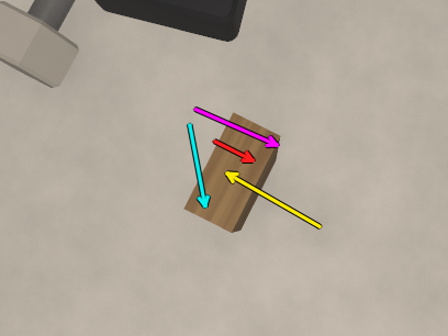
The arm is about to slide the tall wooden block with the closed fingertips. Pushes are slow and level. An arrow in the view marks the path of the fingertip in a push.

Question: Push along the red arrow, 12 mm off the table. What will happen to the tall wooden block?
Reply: It slides, and turns clockwise by about 35° (seen from above).
